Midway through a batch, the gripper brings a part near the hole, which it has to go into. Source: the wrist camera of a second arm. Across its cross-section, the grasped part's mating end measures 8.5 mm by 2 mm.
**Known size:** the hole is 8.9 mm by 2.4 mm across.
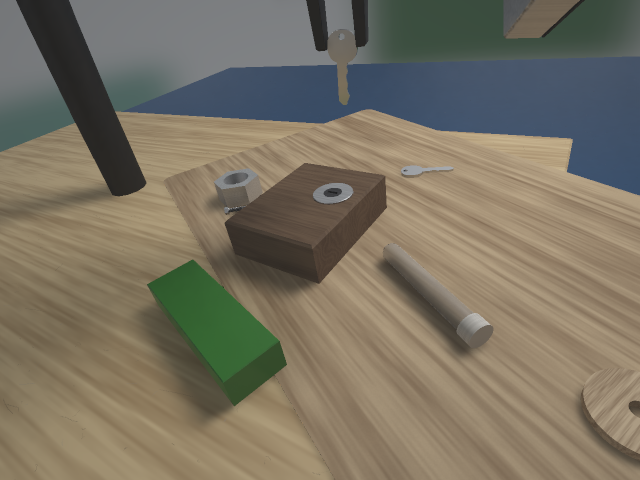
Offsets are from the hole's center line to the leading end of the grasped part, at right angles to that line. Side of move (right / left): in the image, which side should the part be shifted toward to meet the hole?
Left
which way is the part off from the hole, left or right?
right
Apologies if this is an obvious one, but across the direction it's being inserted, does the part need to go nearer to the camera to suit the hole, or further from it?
nearer
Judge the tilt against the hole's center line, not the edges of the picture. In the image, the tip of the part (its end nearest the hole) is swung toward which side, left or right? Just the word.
left
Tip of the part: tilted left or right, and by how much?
Left by 3°
